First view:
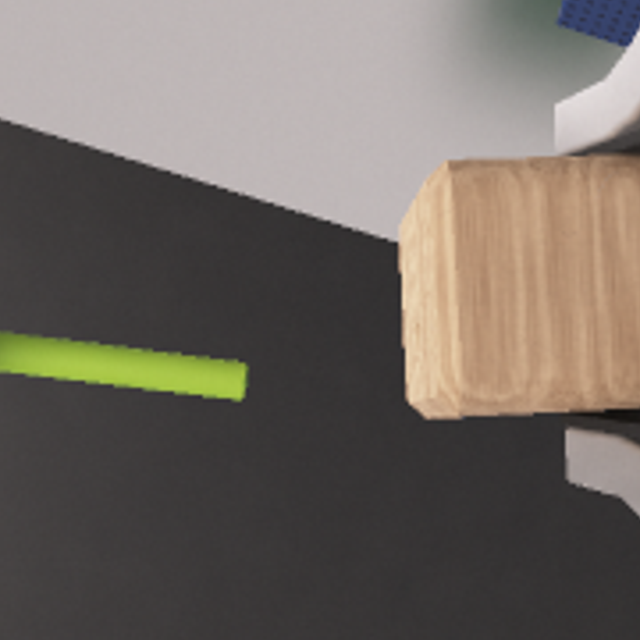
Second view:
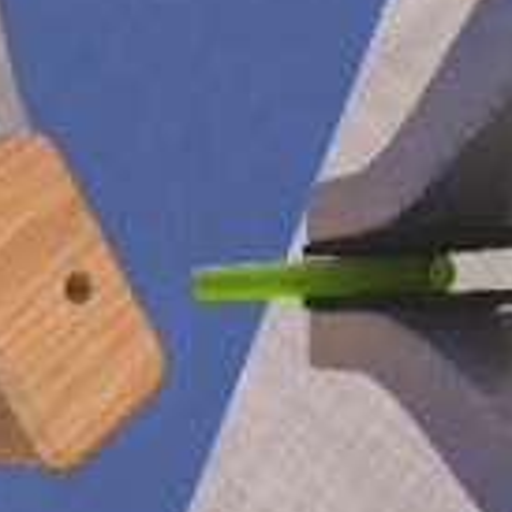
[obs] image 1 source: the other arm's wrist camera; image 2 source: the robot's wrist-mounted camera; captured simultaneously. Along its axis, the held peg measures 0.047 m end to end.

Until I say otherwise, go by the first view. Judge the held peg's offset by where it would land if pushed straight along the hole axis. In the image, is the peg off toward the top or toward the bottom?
Bottom
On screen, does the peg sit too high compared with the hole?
No
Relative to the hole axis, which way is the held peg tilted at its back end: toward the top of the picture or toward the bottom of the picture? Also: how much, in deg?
Up, 10°
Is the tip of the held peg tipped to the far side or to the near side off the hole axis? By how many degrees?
Far side, 5°
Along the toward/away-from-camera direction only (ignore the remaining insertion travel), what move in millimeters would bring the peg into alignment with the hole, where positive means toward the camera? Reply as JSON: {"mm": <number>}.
{"mm": 2}
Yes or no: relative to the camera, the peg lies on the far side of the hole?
Yes
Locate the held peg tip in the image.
(245, 381)
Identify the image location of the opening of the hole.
(417, 339)
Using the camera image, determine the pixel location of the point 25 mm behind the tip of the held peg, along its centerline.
(15, 353)
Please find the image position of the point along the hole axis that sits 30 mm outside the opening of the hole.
(145, 351)
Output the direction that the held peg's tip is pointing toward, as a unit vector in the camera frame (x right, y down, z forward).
[0.97, 0.13, 0.21]
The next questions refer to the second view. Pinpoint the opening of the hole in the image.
(80, 288)
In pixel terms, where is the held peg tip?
(201, 283)
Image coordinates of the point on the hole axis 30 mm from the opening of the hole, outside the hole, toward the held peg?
(235, 281)
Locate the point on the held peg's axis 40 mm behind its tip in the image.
(400, 274)
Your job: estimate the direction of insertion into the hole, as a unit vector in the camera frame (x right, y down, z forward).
[-0.69, 0.01, 0.72]
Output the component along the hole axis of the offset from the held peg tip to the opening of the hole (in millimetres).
19 mm
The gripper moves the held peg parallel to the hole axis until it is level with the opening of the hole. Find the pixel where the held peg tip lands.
(105, 287)
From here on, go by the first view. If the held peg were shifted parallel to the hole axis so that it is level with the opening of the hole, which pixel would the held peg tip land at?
(417, 373)
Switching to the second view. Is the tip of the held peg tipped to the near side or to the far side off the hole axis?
Far side
